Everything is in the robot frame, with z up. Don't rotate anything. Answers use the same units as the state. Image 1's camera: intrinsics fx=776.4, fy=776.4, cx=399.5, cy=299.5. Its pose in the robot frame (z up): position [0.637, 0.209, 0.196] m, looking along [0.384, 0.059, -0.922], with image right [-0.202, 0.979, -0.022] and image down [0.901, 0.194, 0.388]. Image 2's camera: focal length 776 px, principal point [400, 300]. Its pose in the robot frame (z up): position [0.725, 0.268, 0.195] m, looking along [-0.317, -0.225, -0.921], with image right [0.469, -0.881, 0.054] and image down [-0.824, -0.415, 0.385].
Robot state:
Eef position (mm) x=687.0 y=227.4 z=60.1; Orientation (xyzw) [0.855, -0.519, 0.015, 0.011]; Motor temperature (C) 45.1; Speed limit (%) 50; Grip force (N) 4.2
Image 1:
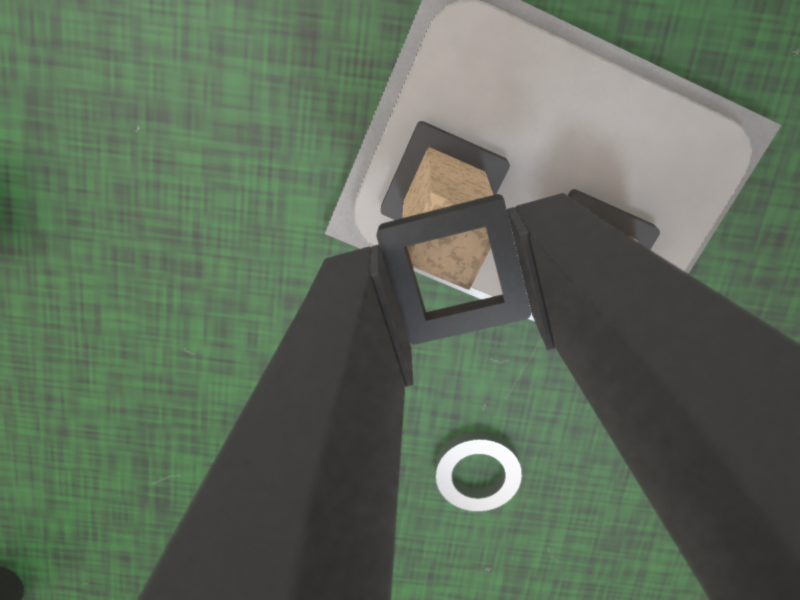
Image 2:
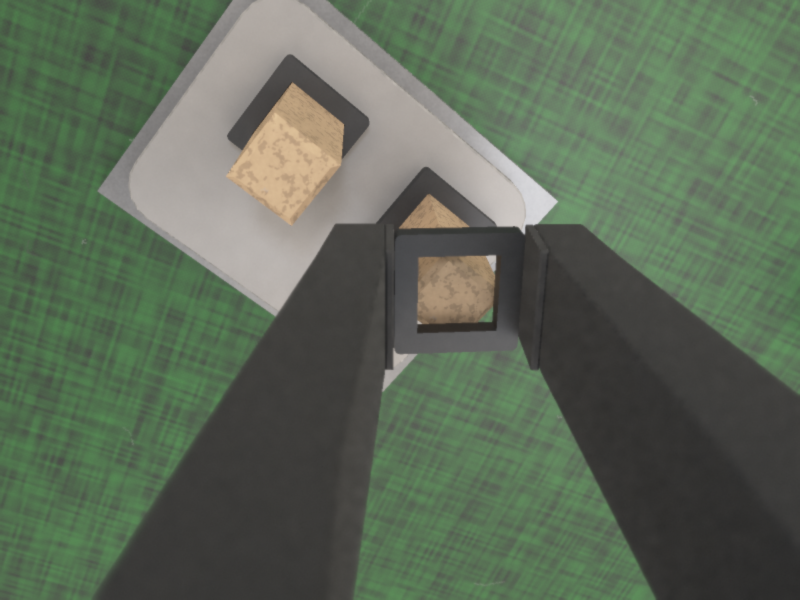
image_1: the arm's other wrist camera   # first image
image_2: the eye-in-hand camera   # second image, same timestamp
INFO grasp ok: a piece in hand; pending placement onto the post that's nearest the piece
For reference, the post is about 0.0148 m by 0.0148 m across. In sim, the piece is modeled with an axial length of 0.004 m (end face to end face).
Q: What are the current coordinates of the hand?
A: x=687.0 y=227.4 z=60.1

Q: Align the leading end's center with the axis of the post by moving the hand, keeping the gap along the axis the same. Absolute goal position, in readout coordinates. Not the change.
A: x=683.4 y=225.9 z=60.1
